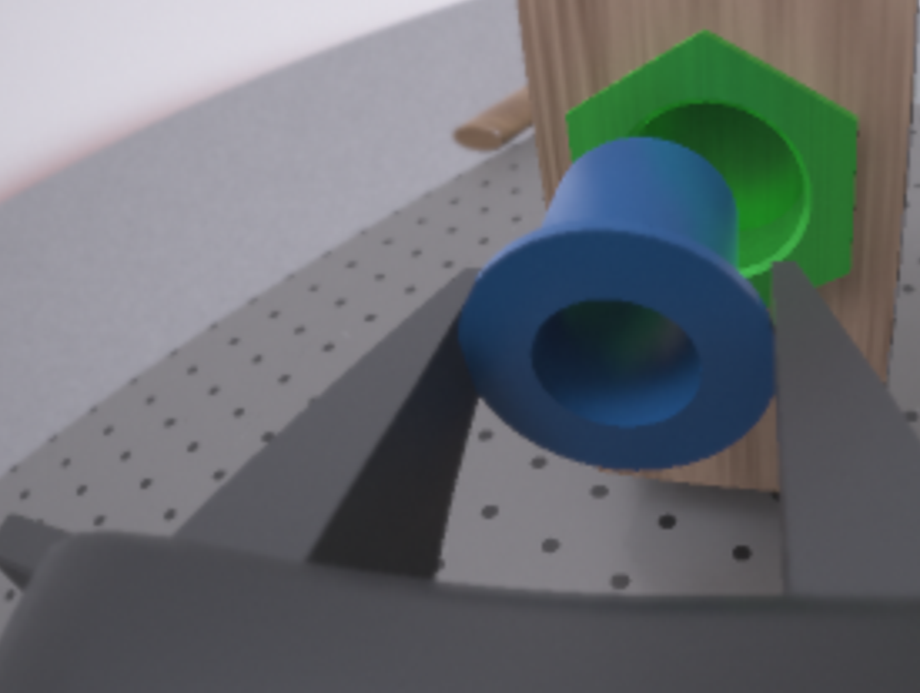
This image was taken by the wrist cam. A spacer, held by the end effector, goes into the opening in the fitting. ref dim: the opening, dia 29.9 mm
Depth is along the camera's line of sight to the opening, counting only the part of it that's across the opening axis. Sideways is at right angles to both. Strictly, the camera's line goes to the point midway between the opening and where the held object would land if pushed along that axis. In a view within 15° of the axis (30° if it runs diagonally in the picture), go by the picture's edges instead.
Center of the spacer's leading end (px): [644, 222]
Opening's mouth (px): [709, 194]
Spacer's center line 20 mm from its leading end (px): [627, 305]
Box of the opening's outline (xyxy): [619, 106, 803, 274]
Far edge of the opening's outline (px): [674, 264]
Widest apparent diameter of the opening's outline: 188 px
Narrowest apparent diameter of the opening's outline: 165 px
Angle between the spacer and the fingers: 0°
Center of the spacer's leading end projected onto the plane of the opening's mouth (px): [660, 192]
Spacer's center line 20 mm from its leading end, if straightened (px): [604, 297]
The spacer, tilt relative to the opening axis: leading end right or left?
Left
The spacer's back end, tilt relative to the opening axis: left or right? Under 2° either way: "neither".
Right
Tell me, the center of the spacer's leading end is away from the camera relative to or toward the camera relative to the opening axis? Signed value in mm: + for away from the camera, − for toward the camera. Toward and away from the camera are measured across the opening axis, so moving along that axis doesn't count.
3.6
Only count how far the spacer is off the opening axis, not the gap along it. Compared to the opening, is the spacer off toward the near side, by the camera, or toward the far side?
Toward the far side, 3.6 mm.
